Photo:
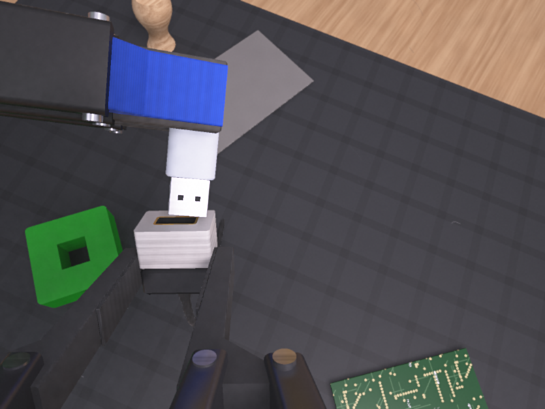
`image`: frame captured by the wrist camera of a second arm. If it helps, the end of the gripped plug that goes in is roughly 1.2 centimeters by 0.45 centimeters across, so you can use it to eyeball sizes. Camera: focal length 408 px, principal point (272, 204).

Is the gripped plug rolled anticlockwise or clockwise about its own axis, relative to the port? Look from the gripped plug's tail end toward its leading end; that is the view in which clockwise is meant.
Anticlockwise
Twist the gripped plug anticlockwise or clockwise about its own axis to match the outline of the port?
Clockwise
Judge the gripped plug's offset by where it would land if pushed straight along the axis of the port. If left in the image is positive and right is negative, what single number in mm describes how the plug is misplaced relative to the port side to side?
-4 mm
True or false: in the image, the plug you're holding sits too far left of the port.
False
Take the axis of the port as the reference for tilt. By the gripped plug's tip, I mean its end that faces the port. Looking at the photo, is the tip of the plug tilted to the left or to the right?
To the left.
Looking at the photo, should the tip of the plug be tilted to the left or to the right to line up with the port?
To the right.
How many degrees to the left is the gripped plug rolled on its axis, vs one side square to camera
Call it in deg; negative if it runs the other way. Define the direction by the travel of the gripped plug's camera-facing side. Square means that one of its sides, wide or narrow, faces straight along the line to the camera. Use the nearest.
-4
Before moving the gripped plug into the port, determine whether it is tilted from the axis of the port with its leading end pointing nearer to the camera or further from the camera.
Nearer
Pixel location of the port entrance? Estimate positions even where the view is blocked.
(176, 220)
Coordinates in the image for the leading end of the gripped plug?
(187, 215)
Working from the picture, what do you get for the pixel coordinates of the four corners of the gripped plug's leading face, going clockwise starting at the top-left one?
(167, 212), (205, 215), (206, 217), (168, 214)
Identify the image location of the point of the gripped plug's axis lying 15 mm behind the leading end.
(191, 168)
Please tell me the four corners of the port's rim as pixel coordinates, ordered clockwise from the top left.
(158, 217), (196, 216), (194, 223), (155, 224)
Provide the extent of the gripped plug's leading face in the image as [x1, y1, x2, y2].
[167, 212, 206, 217]
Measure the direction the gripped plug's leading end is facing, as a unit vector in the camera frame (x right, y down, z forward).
[-0.10, 0.99, 0.09]
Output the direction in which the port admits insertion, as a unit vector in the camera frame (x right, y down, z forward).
[0.01, 0.92, 0.39]
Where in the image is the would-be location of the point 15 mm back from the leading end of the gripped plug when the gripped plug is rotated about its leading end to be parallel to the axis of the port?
(182, 170)
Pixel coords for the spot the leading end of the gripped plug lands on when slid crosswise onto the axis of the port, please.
(175, 215)
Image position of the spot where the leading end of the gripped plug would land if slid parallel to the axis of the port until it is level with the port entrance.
(187, 220)
